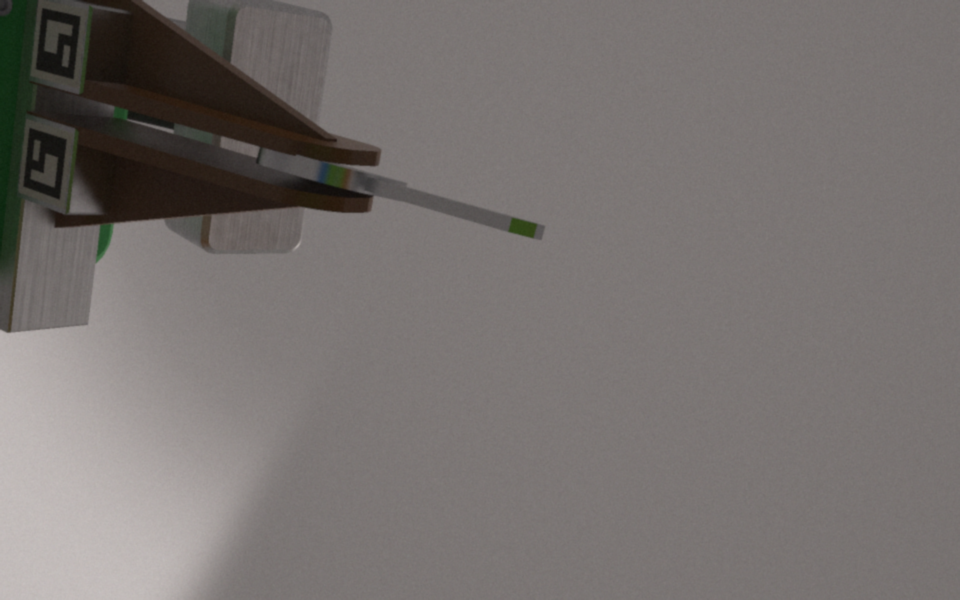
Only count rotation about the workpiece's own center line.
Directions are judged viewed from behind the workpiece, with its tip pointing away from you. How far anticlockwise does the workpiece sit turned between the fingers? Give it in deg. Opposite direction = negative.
7
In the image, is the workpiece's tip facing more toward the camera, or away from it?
toward
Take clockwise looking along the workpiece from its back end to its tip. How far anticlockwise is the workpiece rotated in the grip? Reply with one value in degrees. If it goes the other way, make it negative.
7
